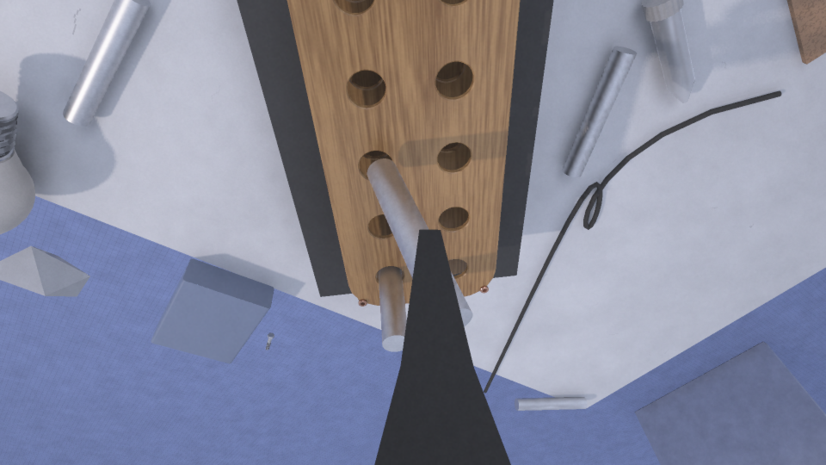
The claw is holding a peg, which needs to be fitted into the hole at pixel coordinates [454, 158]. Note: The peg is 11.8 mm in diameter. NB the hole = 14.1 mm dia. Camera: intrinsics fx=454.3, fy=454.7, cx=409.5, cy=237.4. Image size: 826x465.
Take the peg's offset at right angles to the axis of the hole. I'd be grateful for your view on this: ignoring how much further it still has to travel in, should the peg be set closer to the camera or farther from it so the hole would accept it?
farther
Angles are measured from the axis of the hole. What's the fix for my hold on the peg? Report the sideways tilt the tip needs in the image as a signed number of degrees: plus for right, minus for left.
12°
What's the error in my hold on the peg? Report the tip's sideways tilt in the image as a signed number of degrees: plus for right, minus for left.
-12°
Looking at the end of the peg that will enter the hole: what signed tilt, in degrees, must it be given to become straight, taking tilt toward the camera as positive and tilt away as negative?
-8°
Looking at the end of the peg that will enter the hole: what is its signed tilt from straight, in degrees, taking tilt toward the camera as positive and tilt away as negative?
8°
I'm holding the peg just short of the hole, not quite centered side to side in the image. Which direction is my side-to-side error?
Leftward.
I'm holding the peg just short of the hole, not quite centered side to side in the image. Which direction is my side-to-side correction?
Rightward.
